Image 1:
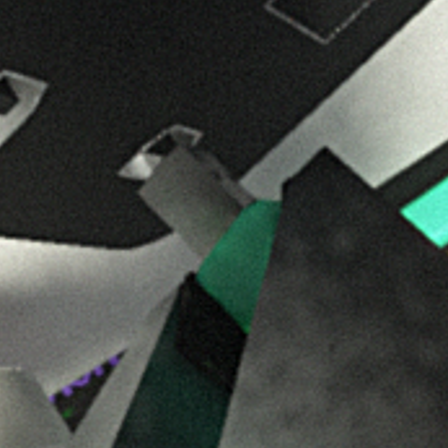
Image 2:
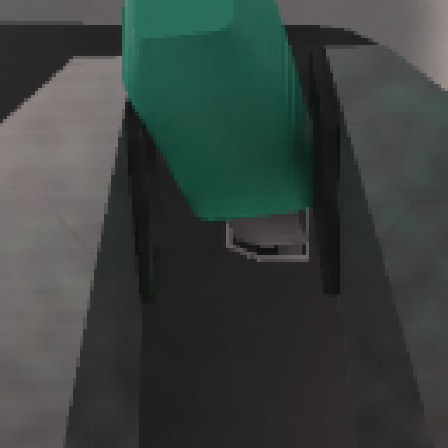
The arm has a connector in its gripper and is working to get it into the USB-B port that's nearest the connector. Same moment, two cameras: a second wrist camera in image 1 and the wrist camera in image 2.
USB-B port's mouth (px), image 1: (163, 153)
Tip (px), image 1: (173, 169)
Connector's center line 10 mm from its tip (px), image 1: (229, 226)
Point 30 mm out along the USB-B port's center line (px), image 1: (314, 360)
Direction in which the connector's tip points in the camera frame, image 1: [-0.68, -0.62, 0.39]
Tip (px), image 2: (269, 210)
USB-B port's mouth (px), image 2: (267, 217)
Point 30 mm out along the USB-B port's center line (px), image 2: (270, 95)
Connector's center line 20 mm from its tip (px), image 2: (238, 133)
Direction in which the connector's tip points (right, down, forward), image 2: [0.17, 0.51, 0.84]
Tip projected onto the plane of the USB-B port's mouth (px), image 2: (269, 217)
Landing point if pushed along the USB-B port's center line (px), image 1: (162, 154)
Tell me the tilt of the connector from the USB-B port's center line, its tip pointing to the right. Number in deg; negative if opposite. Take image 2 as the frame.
+9
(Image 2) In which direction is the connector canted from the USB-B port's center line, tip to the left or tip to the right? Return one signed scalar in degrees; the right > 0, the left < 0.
+9
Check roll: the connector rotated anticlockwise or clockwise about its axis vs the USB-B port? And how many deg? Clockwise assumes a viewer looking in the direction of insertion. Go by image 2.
3° anticlockwise
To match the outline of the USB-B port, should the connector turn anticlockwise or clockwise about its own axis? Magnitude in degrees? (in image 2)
3° clockwise
